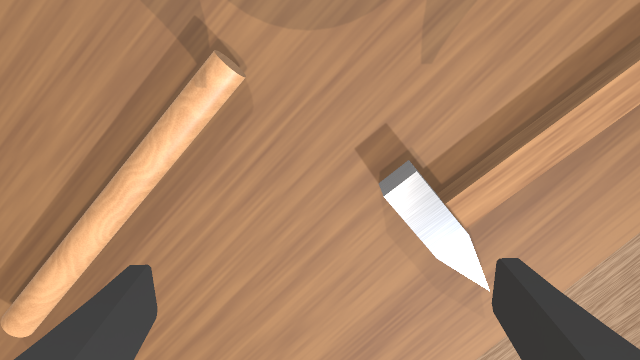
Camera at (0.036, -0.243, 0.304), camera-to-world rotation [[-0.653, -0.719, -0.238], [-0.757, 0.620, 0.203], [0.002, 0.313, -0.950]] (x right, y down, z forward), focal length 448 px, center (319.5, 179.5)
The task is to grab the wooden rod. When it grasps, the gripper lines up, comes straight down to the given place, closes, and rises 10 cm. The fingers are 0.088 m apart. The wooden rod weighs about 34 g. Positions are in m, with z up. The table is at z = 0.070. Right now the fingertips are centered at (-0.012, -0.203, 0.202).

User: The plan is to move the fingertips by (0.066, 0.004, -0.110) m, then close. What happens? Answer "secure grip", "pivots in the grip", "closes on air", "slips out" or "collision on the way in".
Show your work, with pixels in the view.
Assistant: Open fingertips: (126, 69) and (317, 65)
Their height above the table: 0.021 m
Way in: clear.
Between the pads: nothing. They close 0.002 m short of it.
Answer: closes on air

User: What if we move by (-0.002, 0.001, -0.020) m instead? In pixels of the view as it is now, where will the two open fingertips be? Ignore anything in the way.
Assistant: (178, 258) and (468, 252)

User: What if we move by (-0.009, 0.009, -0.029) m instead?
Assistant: (186, 274) and (454, 269)
